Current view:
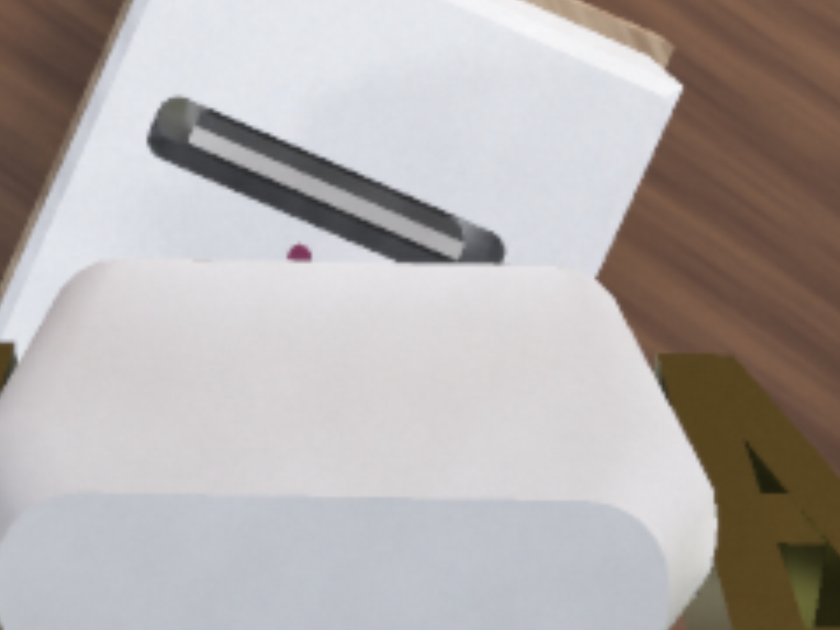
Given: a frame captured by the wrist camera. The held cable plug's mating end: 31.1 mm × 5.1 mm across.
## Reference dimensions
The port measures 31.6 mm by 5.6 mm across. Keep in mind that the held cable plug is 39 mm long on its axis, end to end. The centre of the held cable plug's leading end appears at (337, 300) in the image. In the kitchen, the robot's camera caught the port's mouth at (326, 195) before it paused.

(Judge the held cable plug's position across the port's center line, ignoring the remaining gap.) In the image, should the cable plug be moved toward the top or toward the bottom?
Bottom
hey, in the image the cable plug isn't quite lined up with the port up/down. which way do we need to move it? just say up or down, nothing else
down
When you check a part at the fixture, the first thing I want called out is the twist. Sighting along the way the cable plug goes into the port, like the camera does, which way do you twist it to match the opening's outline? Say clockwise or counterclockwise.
clockwise
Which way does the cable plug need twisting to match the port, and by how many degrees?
Clockwise, 23°
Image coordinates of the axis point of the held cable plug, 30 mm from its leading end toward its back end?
(333, 499)
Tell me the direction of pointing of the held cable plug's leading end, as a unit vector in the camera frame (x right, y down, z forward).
[0.00, -0.06, 1.00]
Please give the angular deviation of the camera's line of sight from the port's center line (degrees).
14 degrees
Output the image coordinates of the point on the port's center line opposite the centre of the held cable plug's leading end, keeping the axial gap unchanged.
(320, 319)
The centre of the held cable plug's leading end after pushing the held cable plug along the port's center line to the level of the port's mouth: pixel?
(339, 180)
